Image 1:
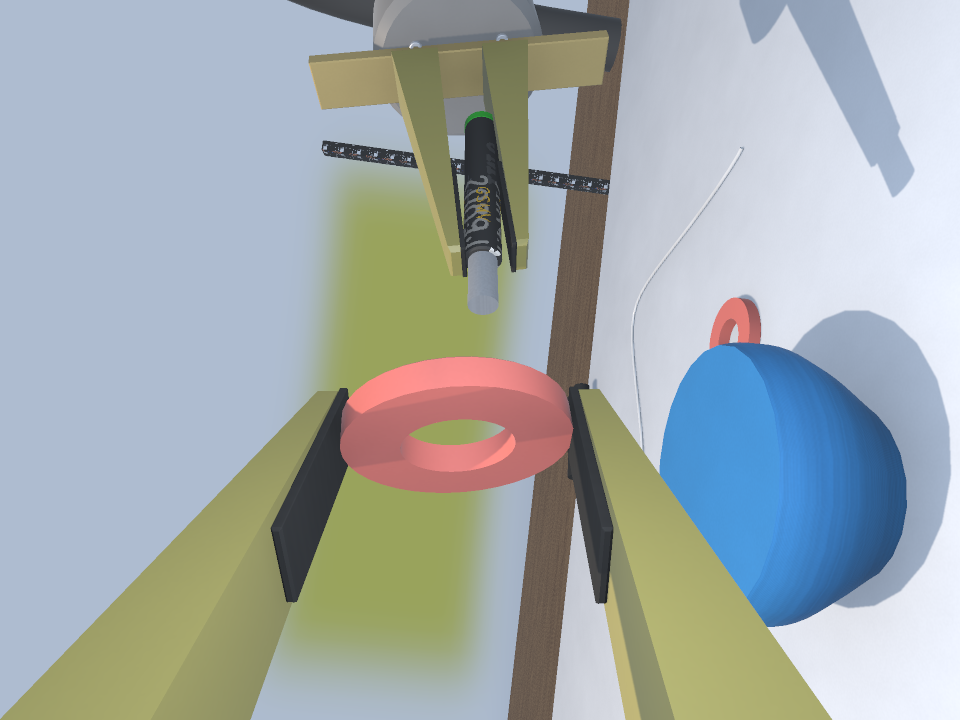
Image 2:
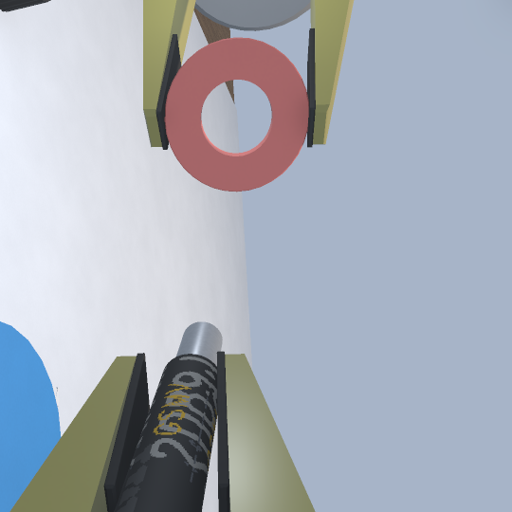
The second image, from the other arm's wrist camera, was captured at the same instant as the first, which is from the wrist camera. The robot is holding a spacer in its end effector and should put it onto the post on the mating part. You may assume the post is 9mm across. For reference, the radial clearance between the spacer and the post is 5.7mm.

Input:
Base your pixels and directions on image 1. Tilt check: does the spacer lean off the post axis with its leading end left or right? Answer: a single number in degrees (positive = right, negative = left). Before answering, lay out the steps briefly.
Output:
Leading end at x=456, y=419
10 mm back along its center line: x=459, y=470
If it were straight, that would be at x=455, y=470
The difference has a component of 4.1 px right
At about 5.75 px/mm, that's 4.1 / 5.75 = 0.7 mm
Its rear end leans asin(0.7 / 10) = 4° that way, so its leading end points left
=> -4

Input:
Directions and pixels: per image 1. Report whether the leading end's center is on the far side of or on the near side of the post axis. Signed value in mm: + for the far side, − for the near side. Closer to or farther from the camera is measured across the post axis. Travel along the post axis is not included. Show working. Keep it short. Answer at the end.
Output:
Image 1: leading end at x=456, y=419, post at x=483, y=305
Image 2: leading end at x=236, y=119, post at x=202, y=339
Let g be the gap along the axis, d the offset away from image 1's camera, and s the offset to the right in image 1
s ≈ -5.9 mm
In image 1 it looks 20.8 mm out along the axis: 0.78 g + 0.63 d + 0.01 s = 20.8
In image 2 it looks 63.1 mm out along the axis: 0.46 g - 0.85 d - 0.26 s = 63.1
Solving: g = 59.3 mm, d = -40.3 mm
=> -40.3

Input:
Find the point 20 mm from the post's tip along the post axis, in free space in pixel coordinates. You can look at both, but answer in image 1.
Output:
x=483, y=362

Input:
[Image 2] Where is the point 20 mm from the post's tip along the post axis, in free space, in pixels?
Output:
x=211, y=304

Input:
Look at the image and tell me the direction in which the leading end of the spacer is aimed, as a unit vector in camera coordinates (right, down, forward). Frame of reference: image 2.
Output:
[-0.05, 0.46, -0.89]

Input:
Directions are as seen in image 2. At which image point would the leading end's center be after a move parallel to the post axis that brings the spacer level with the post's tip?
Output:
x=217, y=153

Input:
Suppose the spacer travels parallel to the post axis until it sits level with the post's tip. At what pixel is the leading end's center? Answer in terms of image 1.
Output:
x=460, y=198

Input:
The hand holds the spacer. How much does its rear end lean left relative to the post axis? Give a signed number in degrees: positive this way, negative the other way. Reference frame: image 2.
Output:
4

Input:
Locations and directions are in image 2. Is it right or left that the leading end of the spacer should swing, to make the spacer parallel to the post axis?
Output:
Left
